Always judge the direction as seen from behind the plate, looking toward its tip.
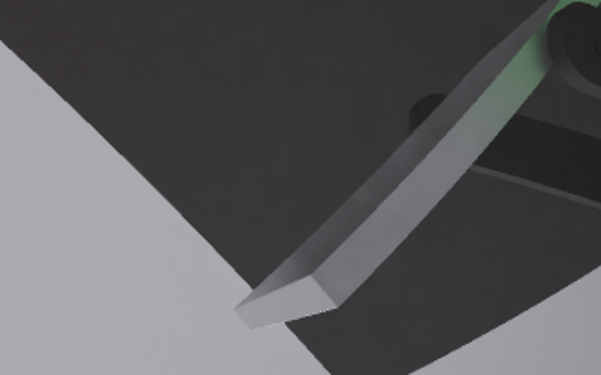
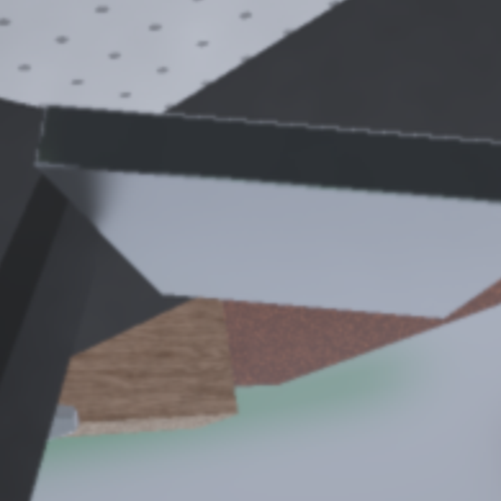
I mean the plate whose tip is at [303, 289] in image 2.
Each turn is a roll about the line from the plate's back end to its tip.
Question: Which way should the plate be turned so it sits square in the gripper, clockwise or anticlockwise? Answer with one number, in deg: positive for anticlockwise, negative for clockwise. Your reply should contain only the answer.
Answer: 5
